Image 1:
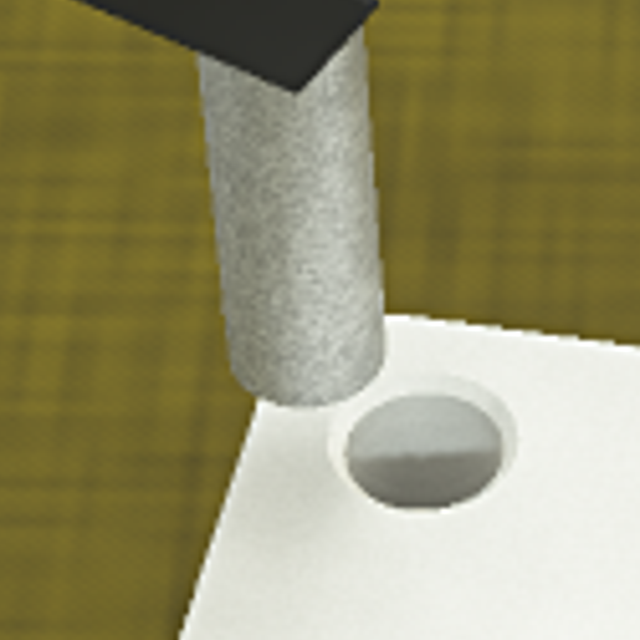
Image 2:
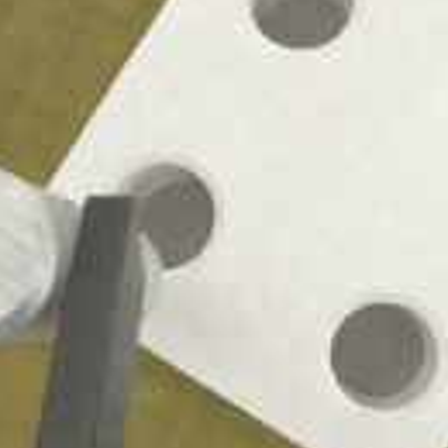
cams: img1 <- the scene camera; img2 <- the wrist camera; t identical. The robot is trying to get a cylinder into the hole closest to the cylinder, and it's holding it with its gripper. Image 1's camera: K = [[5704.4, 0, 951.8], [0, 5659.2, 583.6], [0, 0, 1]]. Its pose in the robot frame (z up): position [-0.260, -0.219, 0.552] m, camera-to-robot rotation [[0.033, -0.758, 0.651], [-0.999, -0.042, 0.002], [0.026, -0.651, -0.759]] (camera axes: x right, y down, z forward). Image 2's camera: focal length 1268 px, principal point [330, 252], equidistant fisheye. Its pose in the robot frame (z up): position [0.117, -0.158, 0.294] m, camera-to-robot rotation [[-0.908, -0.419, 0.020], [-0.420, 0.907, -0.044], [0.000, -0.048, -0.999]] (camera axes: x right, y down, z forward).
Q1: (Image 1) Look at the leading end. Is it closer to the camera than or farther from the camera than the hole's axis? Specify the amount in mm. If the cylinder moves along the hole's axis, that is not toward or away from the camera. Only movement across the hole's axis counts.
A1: farther, 3.3 mm
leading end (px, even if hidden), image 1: [308, 360]
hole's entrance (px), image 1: [423, 441]
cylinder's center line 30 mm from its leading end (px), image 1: [290, 161]
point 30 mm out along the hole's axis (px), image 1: [410, 247]
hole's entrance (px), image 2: [160, 215]
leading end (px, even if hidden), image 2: [108, 277]
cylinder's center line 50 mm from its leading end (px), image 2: [30, 264]
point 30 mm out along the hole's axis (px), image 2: [130, 197]
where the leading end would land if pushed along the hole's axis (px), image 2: [120, 279]
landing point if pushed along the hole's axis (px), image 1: [314, 426]
